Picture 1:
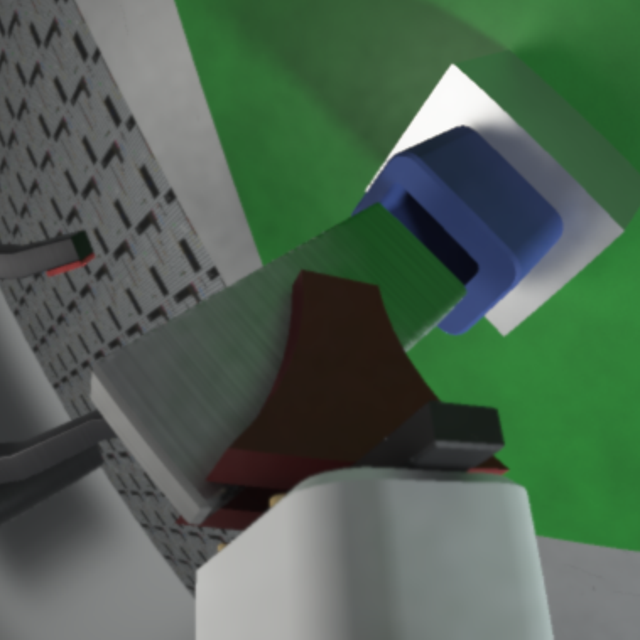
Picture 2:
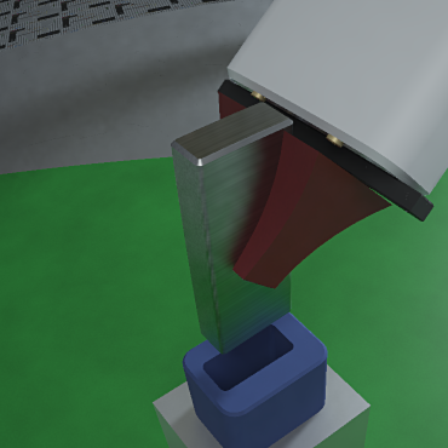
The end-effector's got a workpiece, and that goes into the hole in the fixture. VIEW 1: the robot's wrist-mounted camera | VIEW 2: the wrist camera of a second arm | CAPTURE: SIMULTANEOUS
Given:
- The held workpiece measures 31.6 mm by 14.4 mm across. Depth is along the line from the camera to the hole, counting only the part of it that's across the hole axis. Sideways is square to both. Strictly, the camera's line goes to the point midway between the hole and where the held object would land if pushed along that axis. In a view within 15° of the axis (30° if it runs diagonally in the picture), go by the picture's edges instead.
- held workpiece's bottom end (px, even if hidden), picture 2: (246, 322)
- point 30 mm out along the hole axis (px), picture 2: (242, 301)
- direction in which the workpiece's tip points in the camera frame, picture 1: [0.63, -0.38, 0.67]
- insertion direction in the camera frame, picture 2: [-0.04, 0.65, 0.76]
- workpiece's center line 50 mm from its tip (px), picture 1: (267, 362)
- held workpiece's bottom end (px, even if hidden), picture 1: (411, 260)
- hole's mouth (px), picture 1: (423, 240)

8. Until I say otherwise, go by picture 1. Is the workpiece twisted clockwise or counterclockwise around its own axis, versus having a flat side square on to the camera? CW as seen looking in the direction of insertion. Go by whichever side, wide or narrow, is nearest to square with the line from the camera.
counterclockwise
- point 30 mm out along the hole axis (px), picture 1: (356, 287)

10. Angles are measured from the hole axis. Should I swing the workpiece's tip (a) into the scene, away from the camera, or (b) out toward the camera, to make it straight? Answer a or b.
a

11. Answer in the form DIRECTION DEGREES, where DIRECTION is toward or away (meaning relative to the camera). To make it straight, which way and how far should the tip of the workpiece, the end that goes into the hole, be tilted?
away 2
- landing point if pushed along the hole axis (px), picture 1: (439, 240)

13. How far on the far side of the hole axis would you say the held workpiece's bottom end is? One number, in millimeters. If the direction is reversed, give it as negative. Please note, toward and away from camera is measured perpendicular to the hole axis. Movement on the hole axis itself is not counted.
-4.4

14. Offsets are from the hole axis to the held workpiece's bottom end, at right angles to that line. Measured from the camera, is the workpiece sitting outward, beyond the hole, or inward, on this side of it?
Inward
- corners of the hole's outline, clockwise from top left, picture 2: (200, 365), (270, 322), (296, 347), (224, 393)

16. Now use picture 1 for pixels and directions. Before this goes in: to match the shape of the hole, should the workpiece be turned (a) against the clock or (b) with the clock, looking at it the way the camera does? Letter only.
b

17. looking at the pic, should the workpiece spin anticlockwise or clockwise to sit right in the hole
clockwise
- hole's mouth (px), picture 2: (248, 356)
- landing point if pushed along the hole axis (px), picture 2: (248, 345)
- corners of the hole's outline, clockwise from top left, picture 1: (395, 179), (482, 268), (450, 300), (369, 215)
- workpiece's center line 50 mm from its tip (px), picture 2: (238, 216)

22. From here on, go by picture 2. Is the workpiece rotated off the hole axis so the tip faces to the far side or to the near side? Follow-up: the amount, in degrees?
far side, 2°
